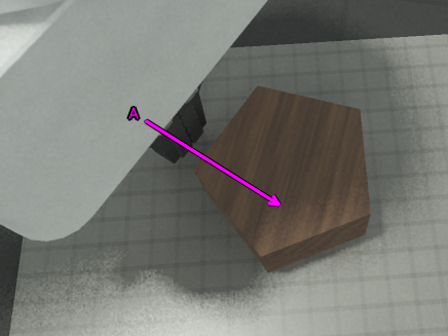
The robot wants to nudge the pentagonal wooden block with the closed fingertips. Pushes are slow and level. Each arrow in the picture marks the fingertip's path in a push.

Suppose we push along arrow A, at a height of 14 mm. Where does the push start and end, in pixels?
From [146, 121] to [278, 204]

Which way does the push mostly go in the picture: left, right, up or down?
right

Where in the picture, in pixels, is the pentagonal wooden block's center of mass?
[290, 177]

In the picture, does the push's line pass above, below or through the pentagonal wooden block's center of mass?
Below it

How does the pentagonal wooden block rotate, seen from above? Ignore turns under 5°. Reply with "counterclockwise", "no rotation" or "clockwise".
counterclockwise
